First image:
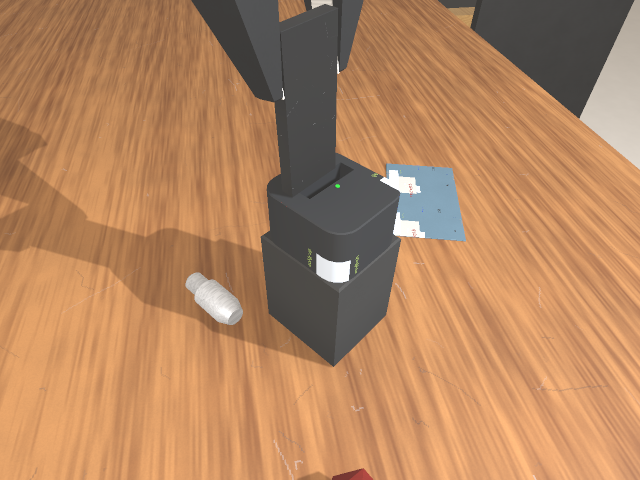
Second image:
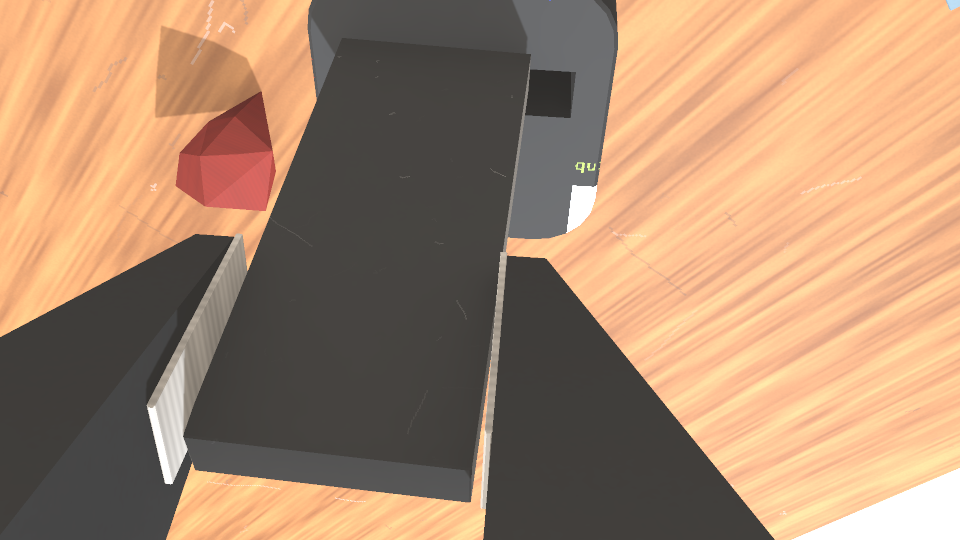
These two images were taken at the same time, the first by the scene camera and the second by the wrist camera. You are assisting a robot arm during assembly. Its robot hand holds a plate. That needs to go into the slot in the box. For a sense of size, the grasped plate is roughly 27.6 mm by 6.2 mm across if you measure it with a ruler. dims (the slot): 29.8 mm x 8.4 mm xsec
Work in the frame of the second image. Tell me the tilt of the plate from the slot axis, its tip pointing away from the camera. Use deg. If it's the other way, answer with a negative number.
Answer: -1
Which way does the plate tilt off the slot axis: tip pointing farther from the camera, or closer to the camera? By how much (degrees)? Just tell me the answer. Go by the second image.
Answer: Closer, 1°
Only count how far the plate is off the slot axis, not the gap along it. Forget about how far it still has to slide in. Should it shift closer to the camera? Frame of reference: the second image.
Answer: No
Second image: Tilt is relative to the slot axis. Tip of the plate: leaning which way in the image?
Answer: Right
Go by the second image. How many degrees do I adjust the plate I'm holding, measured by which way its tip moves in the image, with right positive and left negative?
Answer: -2°
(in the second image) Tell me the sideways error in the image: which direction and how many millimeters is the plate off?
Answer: Left, 6.3 mm
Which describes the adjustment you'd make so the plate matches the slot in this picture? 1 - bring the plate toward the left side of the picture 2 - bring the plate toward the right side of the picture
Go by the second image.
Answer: 2
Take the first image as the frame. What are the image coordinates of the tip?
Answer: (309, 179)
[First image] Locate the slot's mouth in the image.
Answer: (325, 179)
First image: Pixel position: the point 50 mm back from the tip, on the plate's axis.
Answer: (305, 71)
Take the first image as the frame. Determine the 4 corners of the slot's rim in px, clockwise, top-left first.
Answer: (295, 190), (340, 162), (354, 169), (309, 199)
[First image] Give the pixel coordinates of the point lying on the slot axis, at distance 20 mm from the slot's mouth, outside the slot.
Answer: (327, 141)
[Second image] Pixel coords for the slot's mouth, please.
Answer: (474, 89)
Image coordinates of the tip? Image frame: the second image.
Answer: (436, 63)
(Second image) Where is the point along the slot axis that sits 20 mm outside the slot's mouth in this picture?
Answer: (463, 175)
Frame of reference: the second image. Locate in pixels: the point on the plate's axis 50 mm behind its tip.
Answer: (368, 319)
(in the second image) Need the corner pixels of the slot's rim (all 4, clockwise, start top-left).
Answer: (375, 59), (576, 72), (570, 118), (378, 105)
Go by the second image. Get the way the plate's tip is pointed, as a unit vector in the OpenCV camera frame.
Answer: [0.12, -0.72, 0.69]
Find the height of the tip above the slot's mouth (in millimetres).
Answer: 0.8 mm
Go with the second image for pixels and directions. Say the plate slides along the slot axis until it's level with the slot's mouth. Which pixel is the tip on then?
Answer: (436, 60)
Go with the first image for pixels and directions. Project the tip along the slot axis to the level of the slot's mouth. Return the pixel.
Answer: (309, 180)
